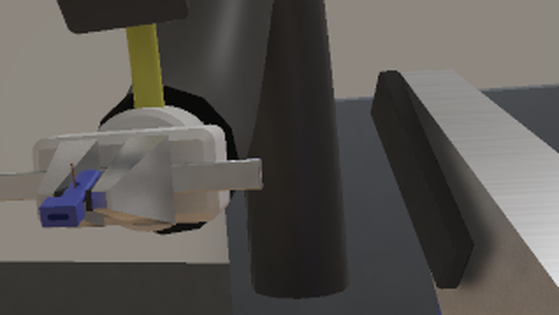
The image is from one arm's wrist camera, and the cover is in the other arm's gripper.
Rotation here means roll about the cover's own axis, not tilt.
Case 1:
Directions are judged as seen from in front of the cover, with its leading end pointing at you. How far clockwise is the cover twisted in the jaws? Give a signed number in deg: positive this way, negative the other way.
0.6
